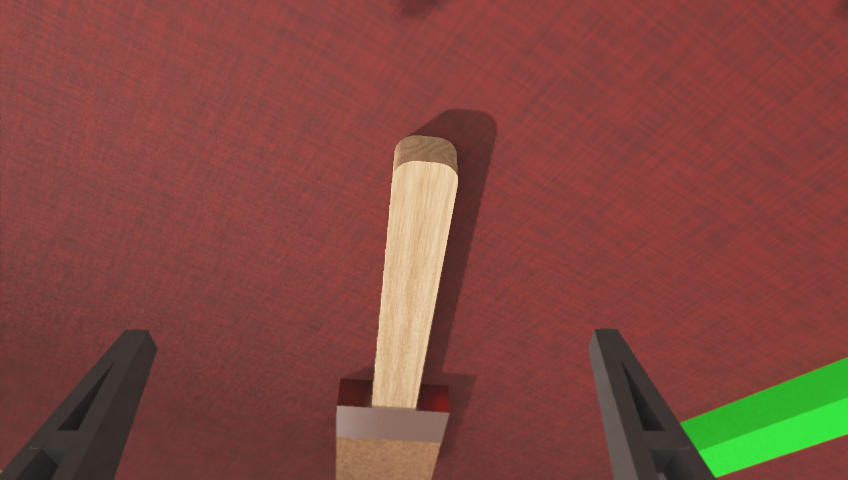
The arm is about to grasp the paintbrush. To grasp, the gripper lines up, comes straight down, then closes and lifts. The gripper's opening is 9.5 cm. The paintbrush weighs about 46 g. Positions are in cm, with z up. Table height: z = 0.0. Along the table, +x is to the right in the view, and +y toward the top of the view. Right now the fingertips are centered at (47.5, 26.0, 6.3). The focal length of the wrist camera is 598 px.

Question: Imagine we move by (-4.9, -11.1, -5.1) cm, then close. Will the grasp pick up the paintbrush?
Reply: No

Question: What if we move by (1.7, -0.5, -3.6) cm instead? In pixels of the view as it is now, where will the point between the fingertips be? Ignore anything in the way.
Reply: (444, 238)

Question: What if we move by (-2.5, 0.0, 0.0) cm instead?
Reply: (256, 338)

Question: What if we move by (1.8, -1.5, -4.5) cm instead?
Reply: (449, 242)

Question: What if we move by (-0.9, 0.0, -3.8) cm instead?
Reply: (347, 220)

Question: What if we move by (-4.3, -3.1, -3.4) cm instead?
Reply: (237, 308)
